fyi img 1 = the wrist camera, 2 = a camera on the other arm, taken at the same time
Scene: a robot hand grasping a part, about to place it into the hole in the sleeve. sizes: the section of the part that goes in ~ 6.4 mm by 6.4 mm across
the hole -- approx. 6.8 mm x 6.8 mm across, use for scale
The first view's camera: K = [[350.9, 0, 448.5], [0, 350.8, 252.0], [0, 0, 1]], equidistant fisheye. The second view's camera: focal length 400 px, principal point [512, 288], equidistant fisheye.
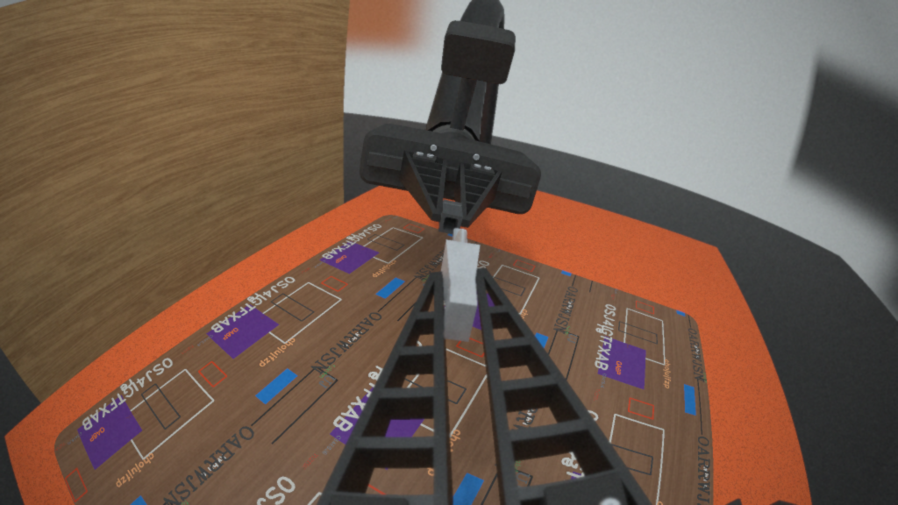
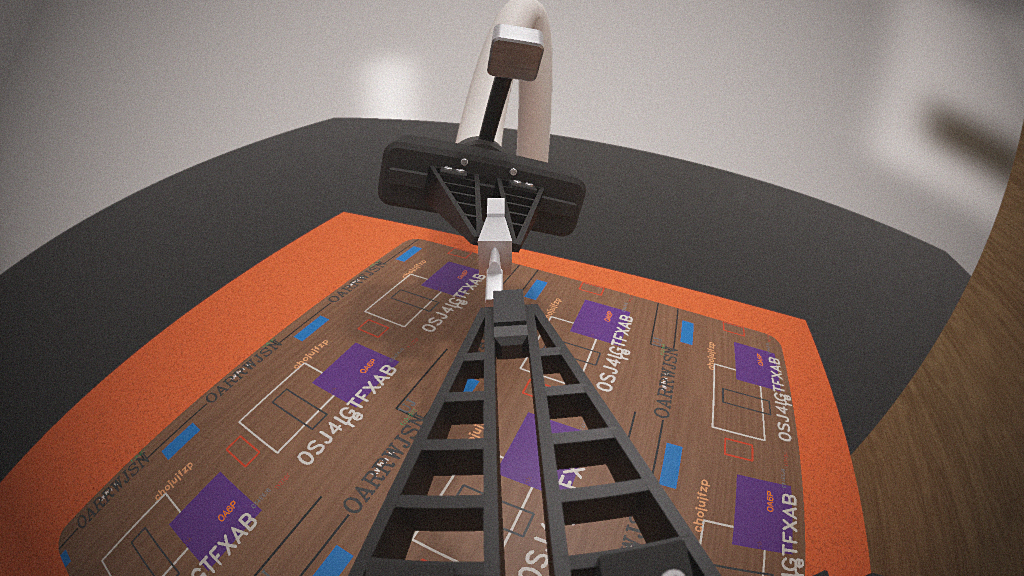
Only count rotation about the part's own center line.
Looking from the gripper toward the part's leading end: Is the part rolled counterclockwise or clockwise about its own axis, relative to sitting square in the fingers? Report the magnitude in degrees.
Clockwise, 14°

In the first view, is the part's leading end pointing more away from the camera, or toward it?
Away

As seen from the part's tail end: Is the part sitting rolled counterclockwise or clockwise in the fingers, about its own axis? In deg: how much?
Clockwise, 14°
